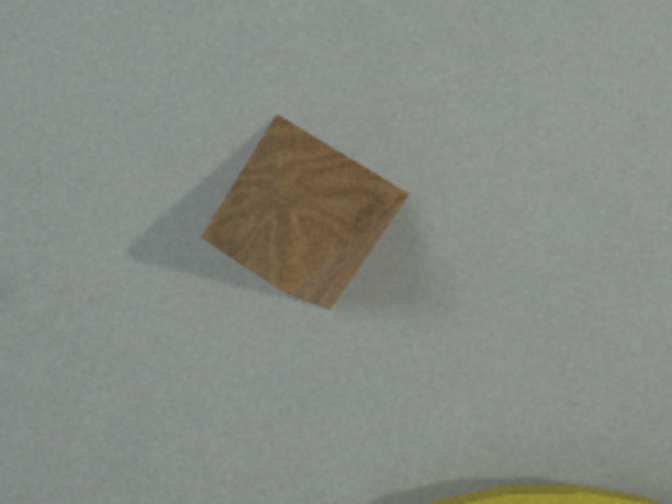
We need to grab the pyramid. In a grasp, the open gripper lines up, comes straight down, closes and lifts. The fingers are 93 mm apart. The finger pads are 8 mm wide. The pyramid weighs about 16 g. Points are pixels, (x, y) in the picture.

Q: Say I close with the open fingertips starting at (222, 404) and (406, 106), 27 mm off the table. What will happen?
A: It's held firmly, and lifts cleanly.
